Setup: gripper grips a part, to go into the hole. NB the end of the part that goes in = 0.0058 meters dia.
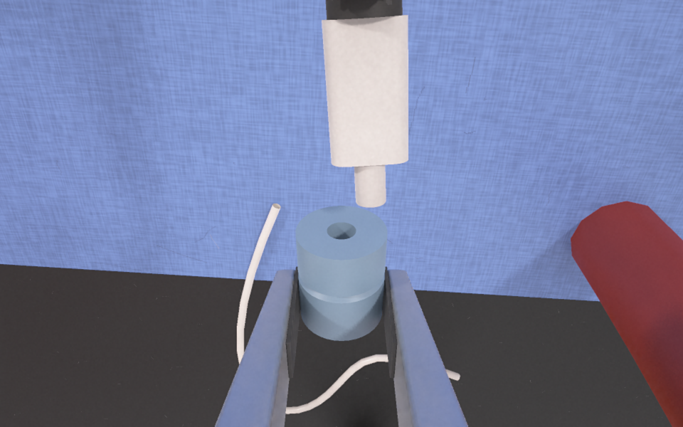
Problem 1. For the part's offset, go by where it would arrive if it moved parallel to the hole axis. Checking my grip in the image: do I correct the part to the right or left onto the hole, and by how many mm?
Left, 5.7 mm
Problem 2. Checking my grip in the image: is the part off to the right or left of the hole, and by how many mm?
Right, 5.7 mm
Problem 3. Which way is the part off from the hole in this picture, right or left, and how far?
Right, 5.7 mm
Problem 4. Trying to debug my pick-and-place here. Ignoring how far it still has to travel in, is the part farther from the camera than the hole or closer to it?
Closer
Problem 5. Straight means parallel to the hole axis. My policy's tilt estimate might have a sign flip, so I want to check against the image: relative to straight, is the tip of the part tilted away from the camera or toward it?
The tip is tilted toward the camera.
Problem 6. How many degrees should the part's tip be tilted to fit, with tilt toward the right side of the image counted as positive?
-4°
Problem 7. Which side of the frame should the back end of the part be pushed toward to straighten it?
Right
